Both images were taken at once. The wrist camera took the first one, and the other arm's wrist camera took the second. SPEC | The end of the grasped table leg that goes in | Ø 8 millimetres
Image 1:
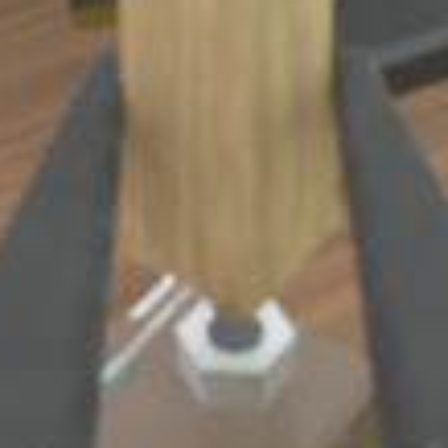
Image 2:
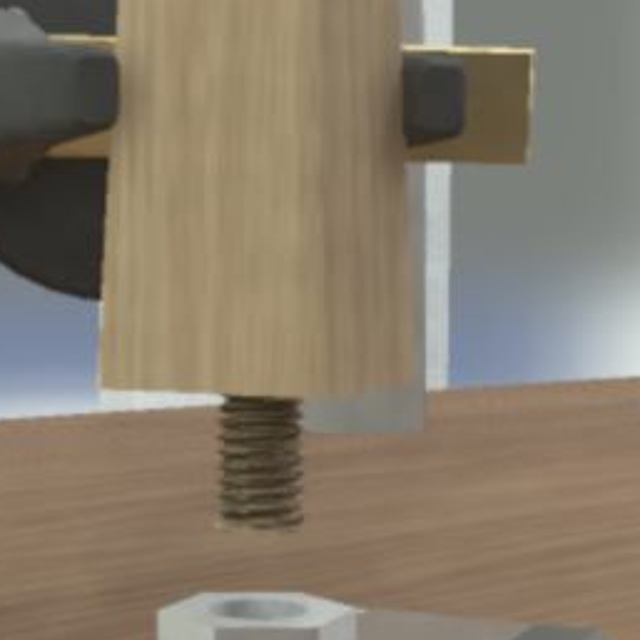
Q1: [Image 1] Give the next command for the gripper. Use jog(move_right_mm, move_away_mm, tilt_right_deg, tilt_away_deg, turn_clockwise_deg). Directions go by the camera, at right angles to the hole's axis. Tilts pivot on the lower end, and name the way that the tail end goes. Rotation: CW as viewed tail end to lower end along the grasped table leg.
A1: jog(0.2, 0.3, 0, 0, 0)

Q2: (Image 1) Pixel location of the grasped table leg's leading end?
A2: (233, 299)

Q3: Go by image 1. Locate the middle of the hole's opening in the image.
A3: (235, 331)

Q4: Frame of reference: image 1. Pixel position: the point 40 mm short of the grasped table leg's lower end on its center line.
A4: (227, 76)

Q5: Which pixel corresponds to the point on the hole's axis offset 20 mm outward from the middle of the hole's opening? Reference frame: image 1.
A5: (233, 233)

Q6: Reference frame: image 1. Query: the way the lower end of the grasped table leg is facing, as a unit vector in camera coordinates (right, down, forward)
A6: [0.03, 0.75, 0.66]

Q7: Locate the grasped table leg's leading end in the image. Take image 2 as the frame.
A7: (260, 528)

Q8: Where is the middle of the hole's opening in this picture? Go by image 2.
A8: (257, 609)

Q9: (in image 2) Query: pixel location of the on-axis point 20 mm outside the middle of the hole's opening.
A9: (259, 383)

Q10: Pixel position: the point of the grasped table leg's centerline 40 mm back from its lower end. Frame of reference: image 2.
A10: (262, 71)

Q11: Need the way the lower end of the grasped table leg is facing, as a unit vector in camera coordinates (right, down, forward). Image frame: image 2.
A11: [-0.01, 1.00, 0.06]

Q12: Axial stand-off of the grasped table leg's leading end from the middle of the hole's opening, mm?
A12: 7 mm

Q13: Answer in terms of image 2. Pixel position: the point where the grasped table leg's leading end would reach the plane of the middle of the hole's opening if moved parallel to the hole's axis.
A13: (259, 608)

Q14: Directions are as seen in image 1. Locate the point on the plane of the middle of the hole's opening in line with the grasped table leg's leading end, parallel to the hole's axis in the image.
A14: (234, 332)
